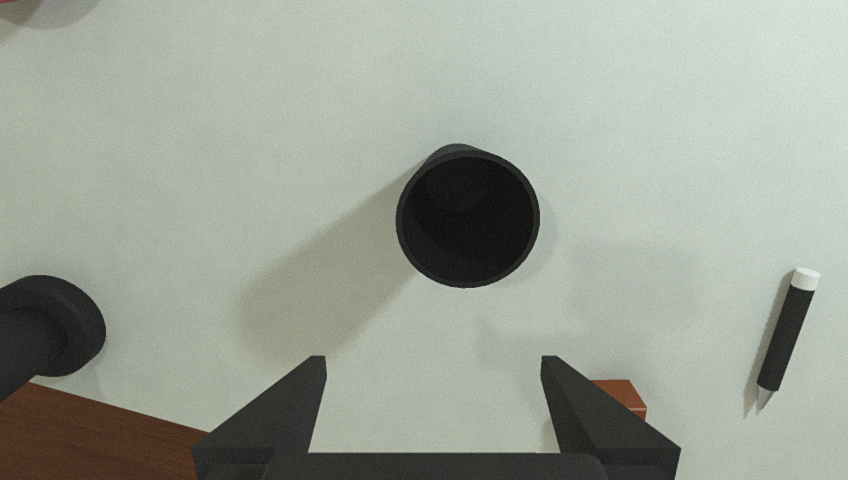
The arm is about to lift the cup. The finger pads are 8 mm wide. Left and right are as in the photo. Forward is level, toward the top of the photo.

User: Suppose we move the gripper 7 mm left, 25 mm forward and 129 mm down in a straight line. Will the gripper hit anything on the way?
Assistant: No.
